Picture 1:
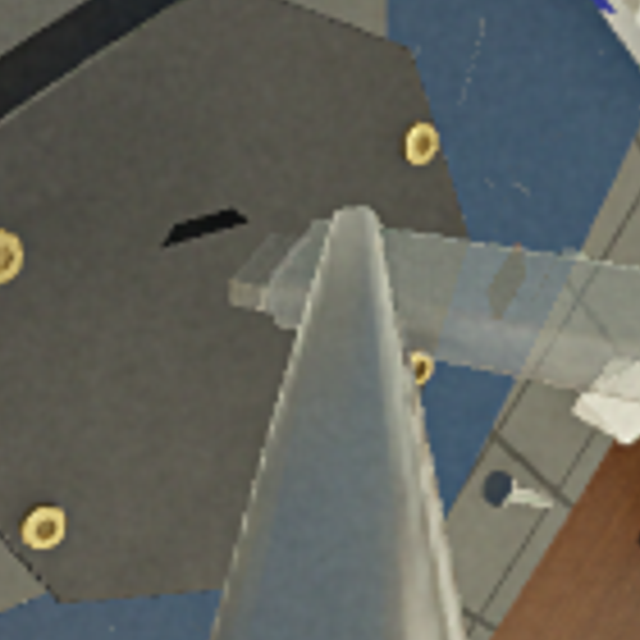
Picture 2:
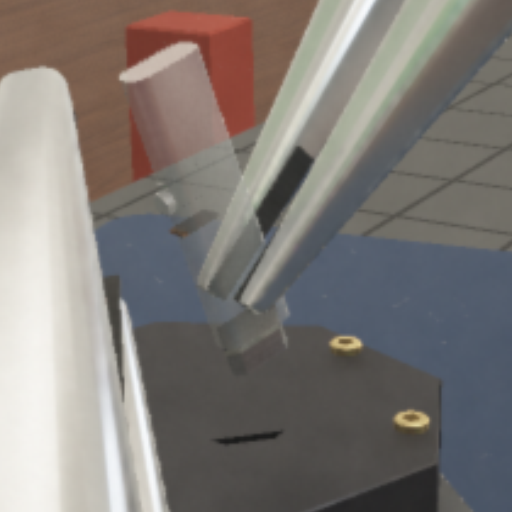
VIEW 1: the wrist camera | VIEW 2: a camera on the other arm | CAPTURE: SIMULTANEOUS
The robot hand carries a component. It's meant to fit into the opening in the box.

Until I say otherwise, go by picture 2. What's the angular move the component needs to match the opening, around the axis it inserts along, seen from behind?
21 degrees clockwise
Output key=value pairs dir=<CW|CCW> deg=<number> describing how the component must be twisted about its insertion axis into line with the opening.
dir=CW deg=21
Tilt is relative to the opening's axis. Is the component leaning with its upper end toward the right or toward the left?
Its upper end is leaning toward the left.
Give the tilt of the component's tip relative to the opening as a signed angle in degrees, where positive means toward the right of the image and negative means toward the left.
+16°
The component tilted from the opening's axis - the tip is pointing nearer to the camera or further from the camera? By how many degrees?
7 degrees further
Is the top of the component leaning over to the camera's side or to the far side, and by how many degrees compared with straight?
To the camera's side, 7 degrees.
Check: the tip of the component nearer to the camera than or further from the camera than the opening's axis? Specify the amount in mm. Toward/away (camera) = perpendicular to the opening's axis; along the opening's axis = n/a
0.7 mm further
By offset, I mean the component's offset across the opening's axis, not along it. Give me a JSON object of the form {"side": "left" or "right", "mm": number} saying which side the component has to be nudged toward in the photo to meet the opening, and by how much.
{"side": "left", "mm": 2.8}
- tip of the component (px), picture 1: (253, 262)
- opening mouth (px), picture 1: (205, 225)
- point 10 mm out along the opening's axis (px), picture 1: (255, 247)
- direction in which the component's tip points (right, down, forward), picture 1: [-0.86, -0.18, 0.49]
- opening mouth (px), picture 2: (248, 438)
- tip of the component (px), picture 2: (264, 360)
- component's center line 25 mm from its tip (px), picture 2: (217, 229)
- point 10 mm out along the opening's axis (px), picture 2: (247, 383)
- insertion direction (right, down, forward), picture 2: [0.06, 0.93, 0.36]
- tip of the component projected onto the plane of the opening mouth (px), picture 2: (266, 436)
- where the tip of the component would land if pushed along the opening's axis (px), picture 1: (184, 230)
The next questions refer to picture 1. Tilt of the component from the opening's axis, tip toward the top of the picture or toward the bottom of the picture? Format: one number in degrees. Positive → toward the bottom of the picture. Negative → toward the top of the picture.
+12
